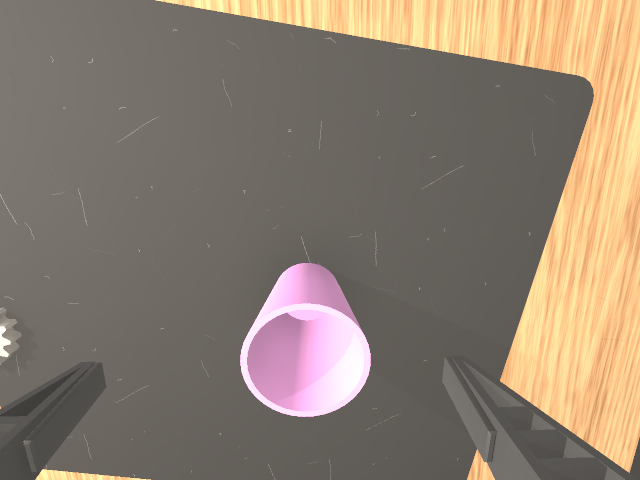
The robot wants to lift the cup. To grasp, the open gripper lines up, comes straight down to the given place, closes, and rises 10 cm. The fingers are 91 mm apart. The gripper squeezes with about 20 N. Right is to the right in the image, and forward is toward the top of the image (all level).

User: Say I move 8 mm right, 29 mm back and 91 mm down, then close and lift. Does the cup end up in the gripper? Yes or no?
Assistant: No

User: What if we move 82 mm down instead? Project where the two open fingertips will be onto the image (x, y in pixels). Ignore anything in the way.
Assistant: (193, 266) and (385, 264)

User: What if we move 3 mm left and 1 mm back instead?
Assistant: (93, 378) and (430, 373)

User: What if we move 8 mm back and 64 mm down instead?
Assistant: (183, 299) and (392, 296)

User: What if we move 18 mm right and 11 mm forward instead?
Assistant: (167, 336) and (512, 331)

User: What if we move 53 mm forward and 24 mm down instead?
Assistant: (118, 164) and (432, 162)

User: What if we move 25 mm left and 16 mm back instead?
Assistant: (23, 425) and (349, 419)

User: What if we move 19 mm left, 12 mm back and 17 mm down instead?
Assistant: (78, 375) and (364, 370)

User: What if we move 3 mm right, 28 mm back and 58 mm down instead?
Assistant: (190, 346) and (399, 342)
